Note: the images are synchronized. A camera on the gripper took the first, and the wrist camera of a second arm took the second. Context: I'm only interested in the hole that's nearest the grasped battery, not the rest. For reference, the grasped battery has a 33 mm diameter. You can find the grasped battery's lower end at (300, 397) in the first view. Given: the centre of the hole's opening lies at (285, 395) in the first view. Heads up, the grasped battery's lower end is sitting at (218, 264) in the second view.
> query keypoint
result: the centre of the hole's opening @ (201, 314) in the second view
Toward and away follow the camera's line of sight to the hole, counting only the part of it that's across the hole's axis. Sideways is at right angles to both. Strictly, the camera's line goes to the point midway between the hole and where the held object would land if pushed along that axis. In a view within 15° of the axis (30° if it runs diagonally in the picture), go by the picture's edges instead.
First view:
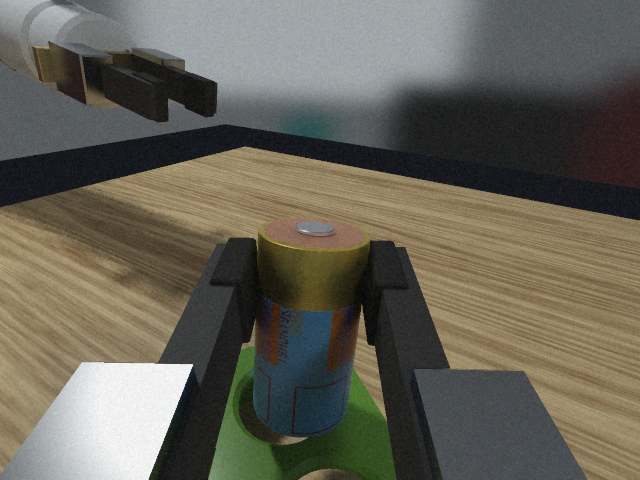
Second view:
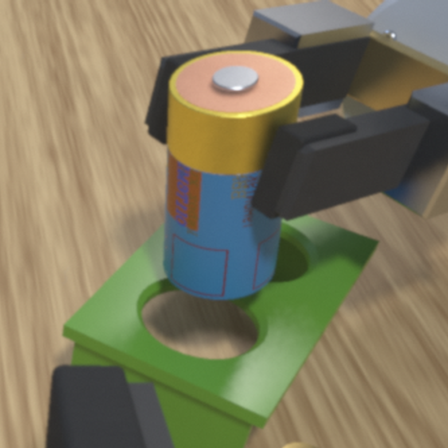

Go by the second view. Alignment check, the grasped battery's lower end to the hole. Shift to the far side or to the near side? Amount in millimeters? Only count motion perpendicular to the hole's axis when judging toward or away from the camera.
12 mm to the near side
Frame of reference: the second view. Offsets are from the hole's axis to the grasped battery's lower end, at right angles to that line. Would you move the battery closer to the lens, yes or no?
Yes
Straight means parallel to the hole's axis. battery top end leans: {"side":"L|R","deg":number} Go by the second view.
{"side":"L","deg":8}
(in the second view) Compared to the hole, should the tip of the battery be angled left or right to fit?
Left.
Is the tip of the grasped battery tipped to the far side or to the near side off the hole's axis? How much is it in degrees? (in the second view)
6 degrees to the far side
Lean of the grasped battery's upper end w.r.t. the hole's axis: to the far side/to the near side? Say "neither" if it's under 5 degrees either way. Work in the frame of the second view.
near side
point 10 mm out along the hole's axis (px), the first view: (284, 377)
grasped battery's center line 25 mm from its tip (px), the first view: (306, 336)
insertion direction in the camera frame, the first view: [-0.04, 0.89, 0.46]
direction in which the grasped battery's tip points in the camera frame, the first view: [-0.08, 0.95, 0.30]
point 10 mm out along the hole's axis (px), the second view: (209, 289)
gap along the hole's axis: 11 mm
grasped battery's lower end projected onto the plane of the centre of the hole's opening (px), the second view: (209, 293)
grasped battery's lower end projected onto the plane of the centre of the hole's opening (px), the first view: (300, 418)
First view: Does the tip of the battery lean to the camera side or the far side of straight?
It leans to the camera side, by 10°.
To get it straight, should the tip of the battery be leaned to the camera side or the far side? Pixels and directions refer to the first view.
Lean it 10° to the far side.
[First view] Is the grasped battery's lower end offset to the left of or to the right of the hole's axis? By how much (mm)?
6 mm right
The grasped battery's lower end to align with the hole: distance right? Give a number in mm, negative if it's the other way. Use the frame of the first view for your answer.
-6
